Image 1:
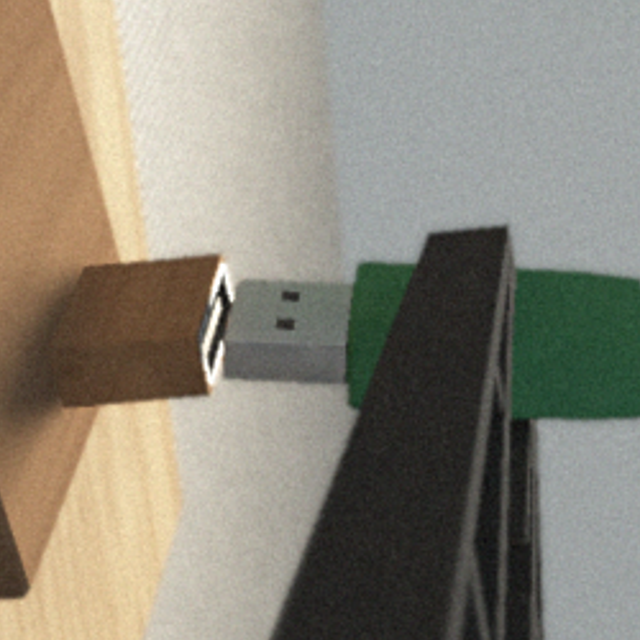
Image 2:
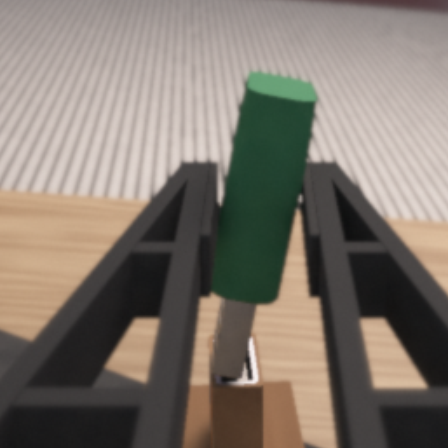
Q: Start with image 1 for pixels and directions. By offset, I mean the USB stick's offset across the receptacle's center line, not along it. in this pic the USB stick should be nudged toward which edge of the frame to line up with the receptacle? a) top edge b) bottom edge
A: a

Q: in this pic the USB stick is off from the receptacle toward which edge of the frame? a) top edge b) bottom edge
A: b

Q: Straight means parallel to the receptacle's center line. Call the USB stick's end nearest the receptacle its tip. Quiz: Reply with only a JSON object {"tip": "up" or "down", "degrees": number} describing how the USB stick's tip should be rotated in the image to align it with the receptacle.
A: {"tip": "down", "degrees": 8}

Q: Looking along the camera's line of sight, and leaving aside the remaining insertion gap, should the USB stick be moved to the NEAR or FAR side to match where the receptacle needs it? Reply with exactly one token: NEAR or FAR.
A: FAR

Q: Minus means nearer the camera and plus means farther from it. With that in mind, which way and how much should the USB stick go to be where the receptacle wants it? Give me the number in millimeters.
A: +3.1 mm

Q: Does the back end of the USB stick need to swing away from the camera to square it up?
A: No

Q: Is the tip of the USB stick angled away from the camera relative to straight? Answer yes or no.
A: no

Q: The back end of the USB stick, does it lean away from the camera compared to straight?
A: Yes
